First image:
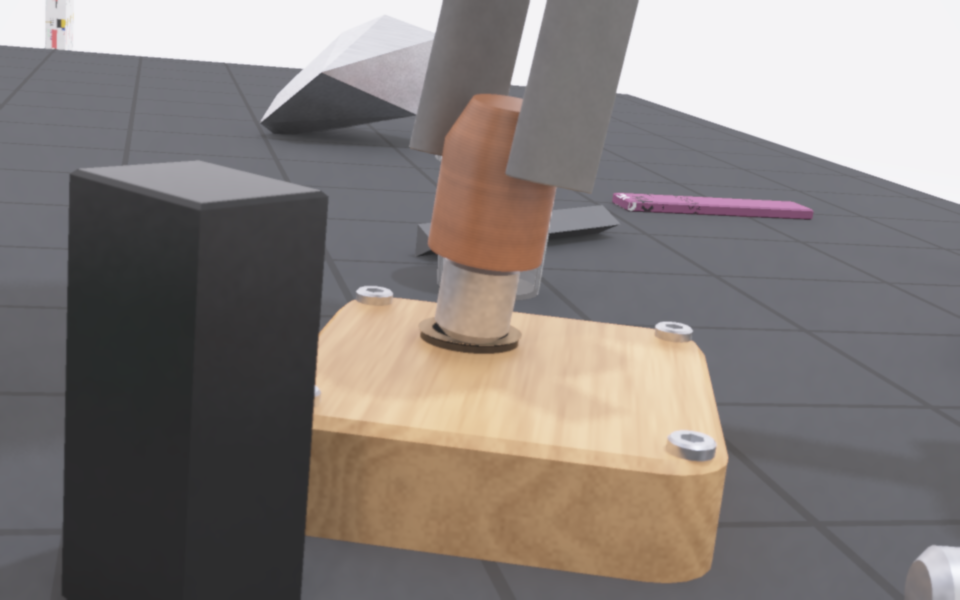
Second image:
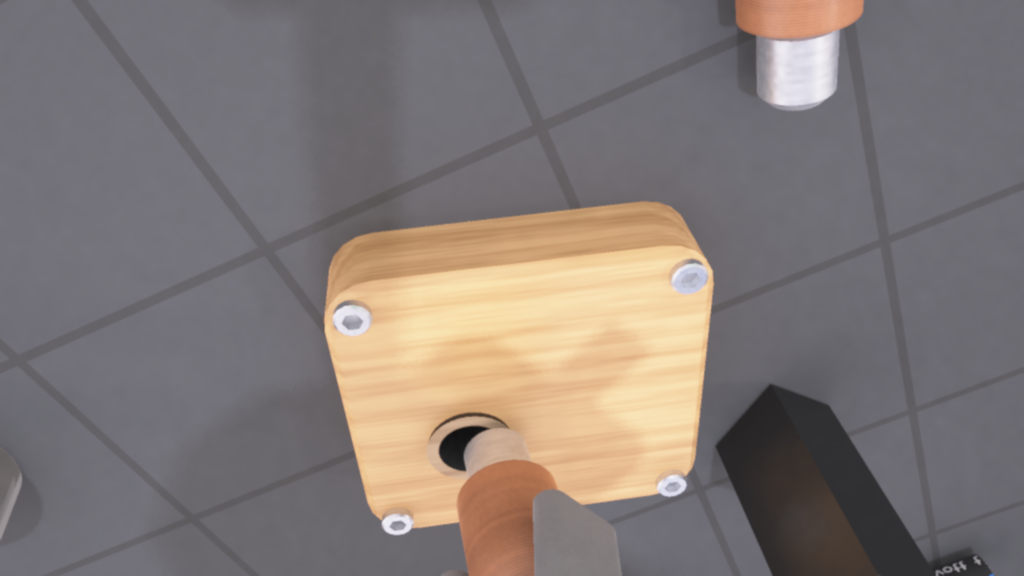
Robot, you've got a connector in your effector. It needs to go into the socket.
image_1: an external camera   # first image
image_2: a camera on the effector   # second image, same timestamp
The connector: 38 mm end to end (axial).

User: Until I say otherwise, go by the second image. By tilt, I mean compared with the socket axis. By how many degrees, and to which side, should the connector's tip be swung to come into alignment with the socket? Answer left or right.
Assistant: 4 degrees, right
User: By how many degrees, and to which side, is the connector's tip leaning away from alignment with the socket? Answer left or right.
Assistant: 4 degrees, left
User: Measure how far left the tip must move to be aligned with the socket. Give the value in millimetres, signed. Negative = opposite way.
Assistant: 4.4
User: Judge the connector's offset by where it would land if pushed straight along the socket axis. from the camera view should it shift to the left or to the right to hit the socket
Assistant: to the left
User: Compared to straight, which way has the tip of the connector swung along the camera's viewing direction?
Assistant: Away from the camera
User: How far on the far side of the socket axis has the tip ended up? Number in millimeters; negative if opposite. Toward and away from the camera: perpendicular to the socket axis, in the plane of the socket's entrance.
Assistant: -0.4
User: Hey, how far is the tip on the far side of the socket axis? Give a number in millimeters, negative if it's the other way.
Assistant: -0.4
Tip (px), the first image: (470, 333)
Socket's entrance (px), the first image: (470, 330)
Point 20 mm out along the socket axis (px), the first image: (481, 211)
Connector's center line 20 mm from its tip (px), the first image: (491, 215)
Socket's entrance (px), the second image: (471, 448)
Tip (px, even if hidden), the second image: (494, 446)
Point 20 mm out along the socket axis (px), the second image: (480, 533)
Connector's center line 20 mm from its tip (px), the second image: (513, 523)
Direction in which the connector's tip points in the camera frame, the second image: [-0.19, -0.50, 0.84]
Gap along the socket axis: 0.6 mm
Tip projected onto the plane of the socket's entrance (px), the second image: (493, 444)
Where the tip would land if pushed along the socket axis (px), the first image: (469, 337)
